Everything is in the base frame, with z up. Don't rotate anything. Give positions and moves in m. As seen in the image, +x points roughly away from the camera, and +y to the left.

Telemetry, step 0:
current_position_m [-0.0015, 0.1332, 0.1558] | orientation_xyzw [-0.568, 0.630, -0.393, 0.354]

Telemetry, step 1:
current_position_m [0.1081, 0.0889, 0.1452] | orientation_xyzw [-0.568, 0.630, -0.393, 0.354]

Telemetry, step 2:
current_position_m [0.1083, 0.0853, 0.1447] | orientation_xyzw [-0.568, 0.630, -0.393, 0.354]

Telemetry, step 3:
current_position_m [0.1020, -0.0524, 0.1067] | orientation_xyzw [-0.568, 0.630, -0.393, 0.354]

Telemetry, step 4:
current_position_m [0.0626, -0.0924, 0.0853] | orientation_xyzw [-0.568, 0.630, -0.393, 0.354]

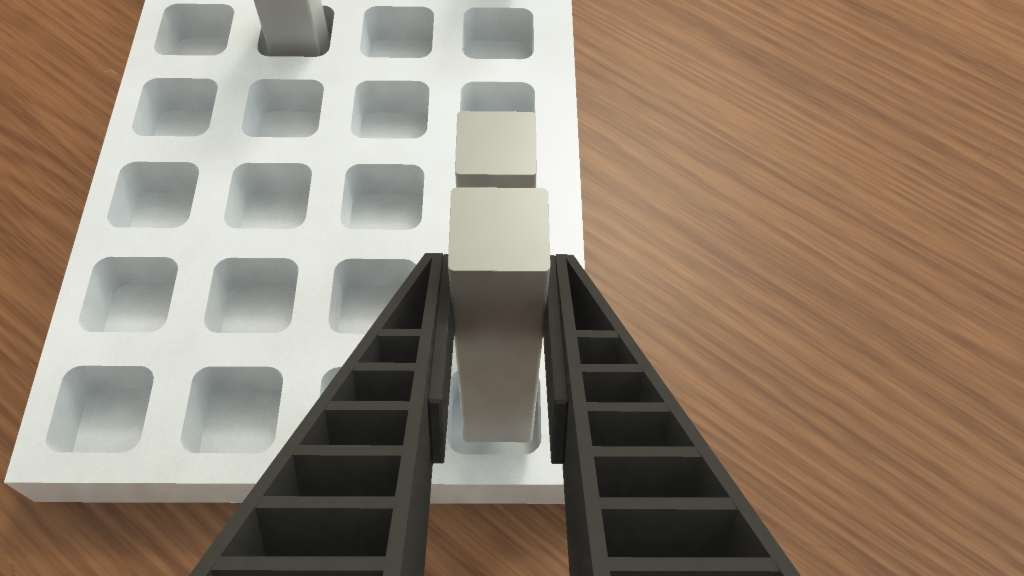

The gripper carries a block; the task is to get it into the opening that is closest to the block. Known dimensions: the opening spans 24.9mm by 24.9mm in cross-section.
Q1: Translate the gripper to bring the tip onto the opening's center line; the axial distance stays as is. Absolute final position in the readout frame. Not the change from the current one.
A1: [0.0652, -0.0918, 0.0853]
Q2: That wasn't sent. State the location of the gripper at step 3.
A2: [0.1020, -0.0524, 0.1067]
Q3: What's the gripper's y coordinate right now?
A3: -0.0924
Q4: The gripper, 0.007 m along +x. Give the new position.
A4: [0.0696, -0.0924, 0.0853]
